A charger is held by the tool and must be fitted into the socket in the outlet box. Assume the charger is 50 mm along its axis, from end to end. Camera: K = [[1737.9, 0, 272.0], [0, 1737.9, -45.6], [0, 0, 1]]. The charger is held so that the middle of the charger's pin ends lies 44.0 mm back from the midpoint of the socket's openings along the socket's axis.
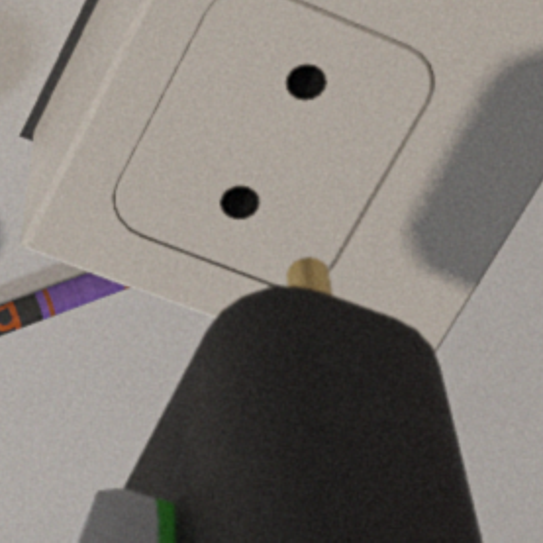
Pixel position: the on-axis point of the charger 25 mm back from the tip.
x=283, y=513

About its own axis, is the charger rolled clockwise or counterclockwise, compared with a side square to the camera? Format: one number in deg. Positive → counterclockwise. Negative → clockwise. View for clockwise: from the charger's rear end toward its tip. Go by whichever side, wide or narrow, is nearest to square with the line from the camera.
-29

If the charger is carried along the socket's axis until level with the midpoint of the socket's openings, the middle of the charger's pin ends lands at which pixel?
x=247, y=132

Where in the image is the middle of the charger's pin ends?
x=267, y=345

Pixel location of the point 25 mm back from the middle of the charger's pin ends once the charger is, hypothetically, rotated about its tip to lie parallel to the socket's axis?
x=284, y=515

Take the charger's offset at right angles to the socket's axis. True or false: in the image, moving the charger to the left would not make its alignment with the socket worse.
False

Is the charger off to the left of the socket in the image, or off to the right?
It's off to the left.

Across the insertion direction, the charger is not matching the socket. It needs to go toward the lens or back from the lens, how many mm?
Back from the lens, 2.0 mm.

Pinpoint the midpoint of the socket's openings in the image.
x=272, y=143
